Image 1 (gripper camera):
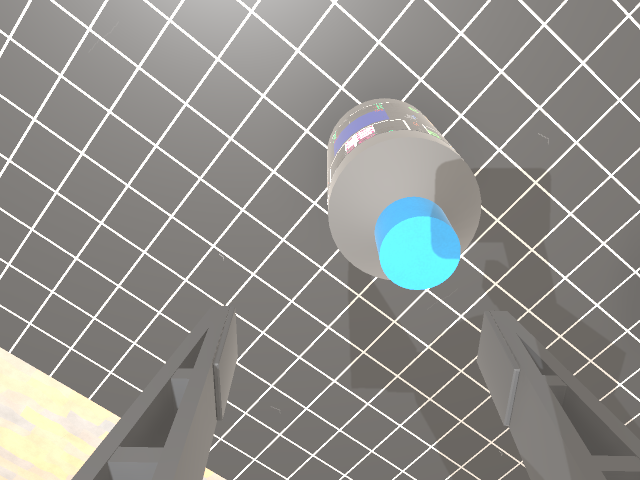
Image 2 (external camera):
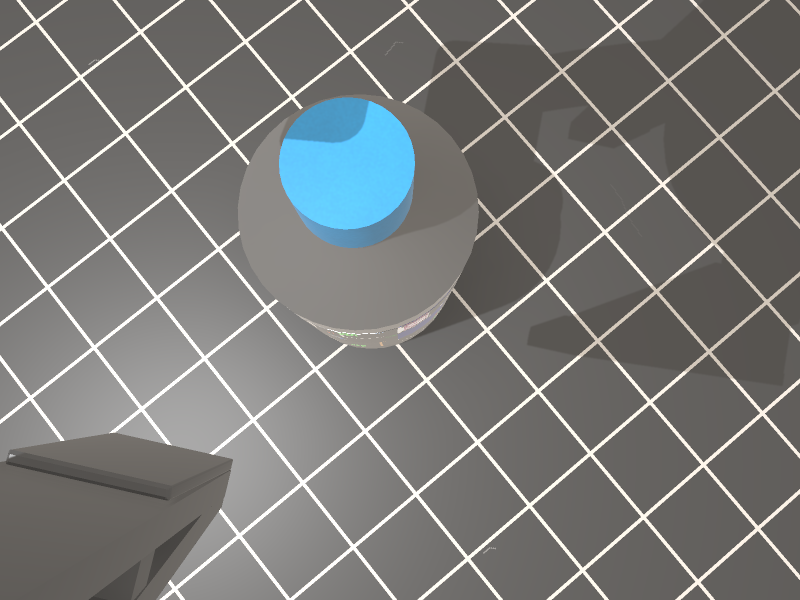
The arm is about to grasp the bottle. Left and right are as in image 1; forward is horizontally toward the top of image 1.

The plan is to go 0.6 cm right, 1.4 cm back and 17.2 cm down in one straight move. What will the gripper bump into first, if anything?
The bottle
